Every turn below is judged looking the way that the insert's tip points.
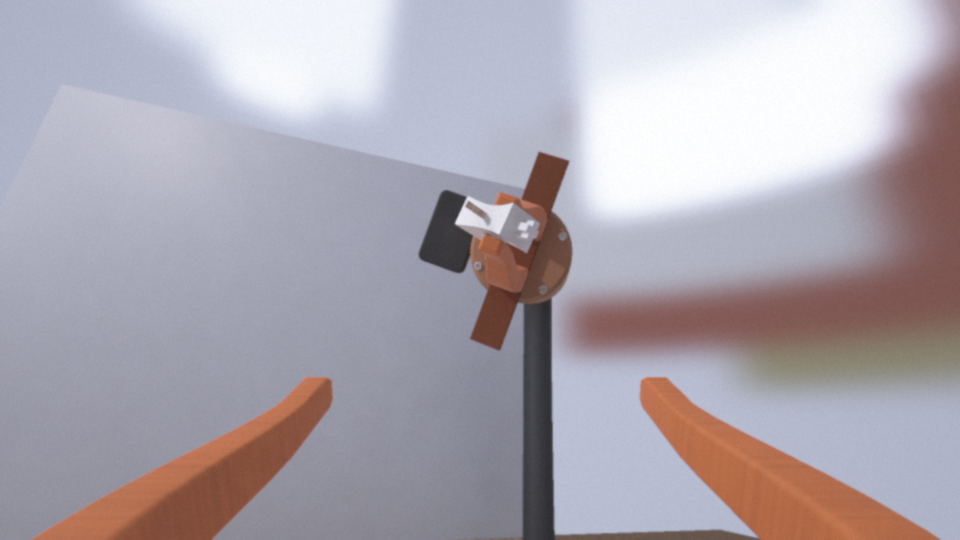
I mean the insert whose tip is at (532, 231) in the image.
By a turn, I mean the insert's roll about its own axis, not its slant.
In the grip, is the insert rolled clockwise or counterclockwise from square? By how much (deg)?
6.0° counterclockwise
